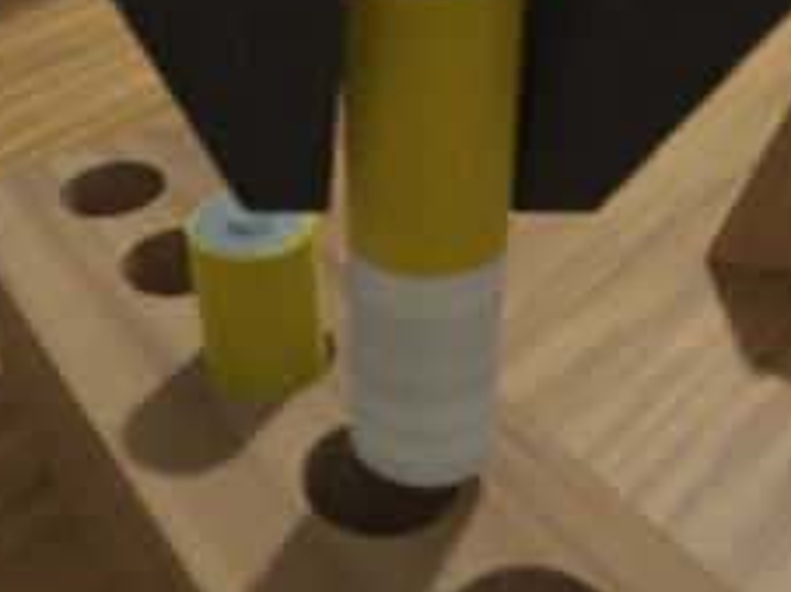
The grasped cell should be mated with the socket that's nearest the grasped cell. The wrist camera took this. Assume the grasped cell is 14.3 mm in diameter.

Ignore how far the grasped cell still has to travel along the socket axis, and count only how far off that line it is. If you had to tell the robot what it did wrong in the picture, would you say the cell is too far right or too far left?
I'd say it's too far right.

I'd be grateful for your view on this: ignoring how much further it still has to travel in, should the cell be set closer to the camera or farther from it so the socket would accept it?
closer

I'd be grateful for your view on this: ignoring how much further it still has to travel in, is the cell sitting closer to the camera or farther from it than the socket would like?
farther

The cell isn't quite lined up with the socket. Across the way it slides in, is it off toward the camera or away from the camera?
away

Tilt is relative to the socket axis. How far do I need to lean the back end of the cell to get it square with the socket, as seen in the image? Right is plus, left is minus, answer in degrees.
-2°
